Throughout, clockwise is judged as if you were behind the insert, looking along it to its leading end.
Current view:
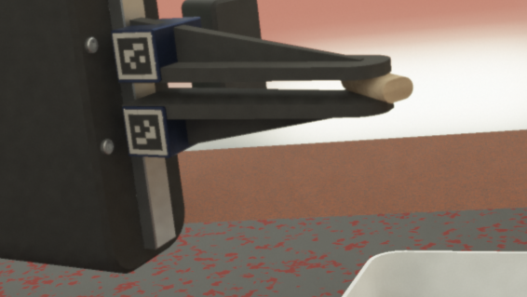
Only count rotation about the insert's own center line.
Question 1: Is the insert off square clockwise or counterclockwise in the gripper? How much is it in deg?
Clockwise, 5°
